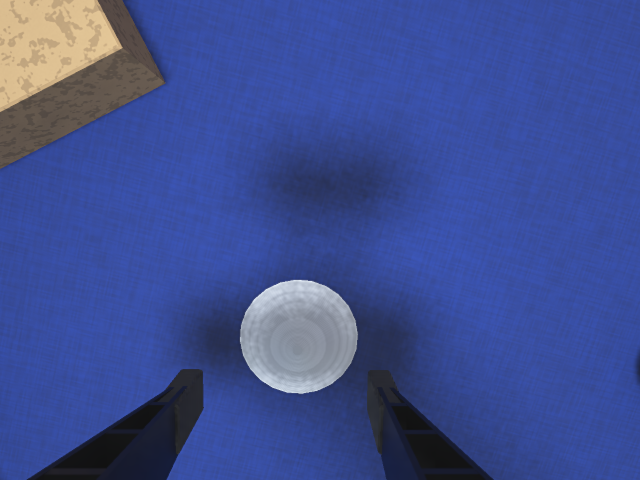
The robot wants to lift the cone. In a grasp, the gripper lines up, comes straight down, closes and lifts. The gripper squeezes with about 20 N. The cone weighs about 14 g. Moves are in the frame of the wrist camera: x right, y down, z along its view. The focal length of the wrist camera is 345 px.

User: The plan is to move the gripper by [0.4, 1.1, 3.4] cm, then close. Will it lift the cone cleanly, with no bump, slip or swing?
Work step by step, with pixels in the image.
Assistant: Open fingertips: [235, 380] and [365, 381]
Their height above the table: 1.0 cm
Way in: clear.
The fingers overlap it by 0.1 cm from their tips.
They meet a corner or a slope.
That's too steep for friction to hold.
Answer: No
